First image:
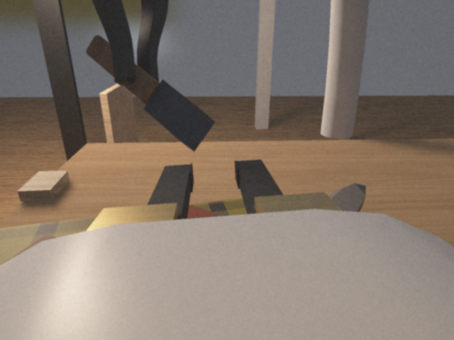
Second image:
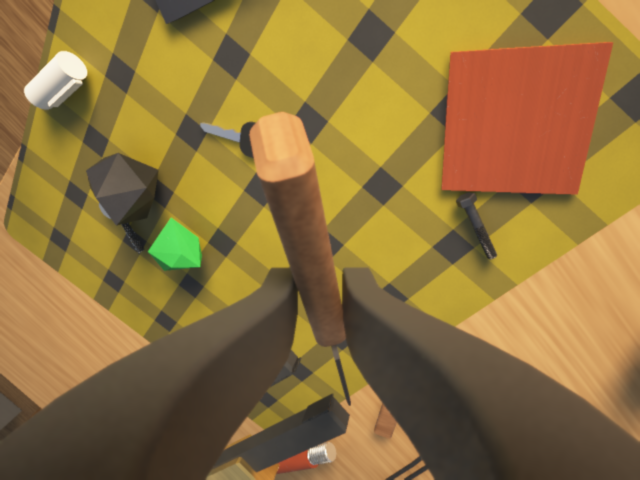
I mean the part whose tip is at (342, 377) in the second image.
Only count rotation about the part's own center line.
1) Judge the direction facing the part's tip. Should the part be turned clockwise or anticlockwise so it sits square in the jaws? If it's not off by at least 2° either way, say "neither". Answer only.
Anticlockwise
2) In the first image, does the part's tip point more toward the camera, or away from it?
Toward
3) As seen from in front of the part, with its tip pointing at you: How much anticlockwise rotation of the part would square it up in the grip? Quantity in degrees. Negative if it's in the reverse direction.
13
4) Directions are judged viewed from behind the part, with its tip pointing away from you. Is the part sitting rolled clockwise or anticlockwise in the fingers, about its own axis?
Anticlockwise
